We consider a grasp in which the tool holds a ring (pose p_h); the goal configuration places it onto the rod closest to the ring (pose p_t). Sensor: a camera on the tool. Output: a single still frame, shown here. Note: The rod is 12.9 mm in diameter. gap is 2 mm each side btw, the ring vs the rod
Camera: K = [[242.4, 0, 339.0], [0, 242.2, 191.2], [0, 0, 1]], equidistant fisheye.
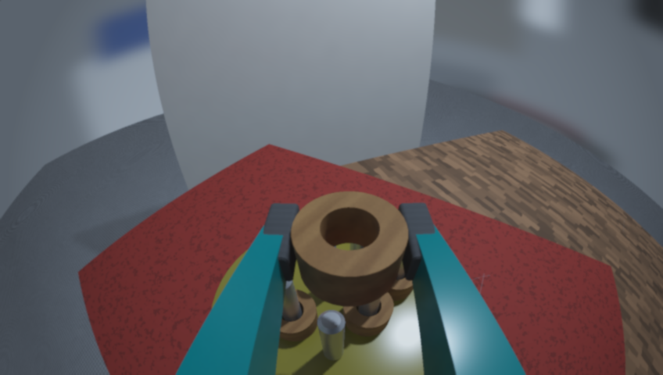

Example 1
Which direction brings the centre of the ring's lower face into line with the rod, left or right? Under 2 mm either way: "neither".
Left

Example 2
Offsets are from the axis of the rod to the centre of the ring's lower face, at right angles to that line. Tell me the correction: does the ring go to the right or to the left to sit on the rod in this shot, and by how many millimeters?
To the left, 7 millimeters

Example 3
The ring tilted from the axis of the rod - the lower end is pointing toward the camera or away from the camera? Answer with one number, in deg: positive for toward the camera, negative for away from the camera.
-1.0

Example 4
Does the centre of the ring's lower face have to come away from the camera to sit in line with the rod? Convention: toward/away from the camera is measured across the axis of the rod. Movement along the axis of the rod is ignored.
No

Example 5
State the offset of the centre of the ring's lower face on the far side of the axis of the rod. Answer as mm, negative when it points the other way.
3
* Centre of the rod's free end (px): (331, 320)
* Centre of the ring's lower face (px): (348, 262)
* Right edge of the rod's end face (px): (340, 320)
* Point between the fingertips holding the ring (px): (348, 215)
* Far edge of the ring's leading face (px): (347, 227)
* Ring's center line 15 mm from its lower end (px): (349, 231)
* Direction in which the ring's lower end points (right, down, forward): [0.01, 0.80, 0.61]
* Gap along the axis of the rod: 42 mm
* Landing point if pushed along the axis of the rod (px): (346, 314)
